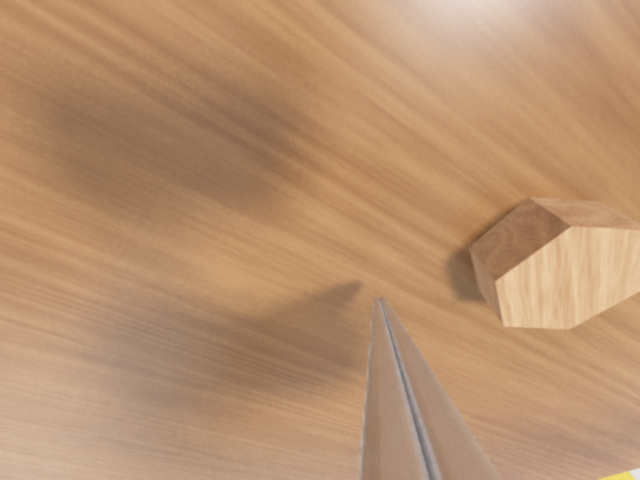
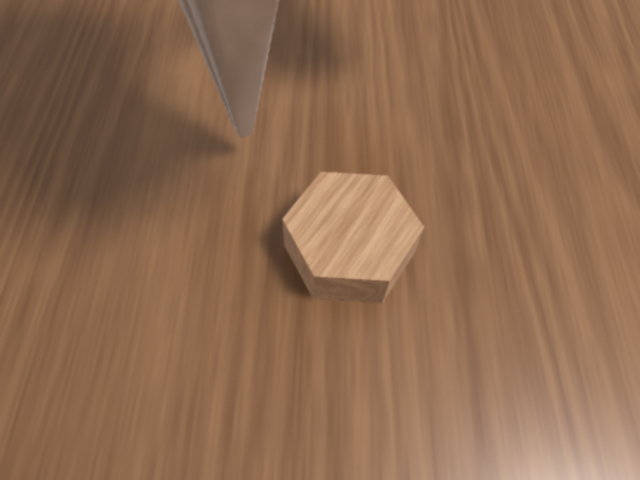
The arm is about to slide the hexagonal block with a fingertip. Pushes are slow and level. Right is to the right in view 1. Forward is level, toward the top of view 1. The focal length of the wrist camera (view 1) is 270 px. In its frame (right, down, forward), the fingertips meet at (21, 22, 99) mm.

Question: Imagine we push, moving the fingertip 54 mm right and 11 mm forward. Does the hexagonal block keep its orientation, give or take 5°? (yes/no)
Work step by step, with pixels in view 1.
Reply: The push goes from (378, 301) to (539, 279).
In view 1, it goes mostly right.
The center of mass is at (550, 266). Projected to the push's height, it's at (558, 274).
The push's line passes through the center of mass.
Pushing right, through the center of mass, slides it with almost no turn.
Answer: yes
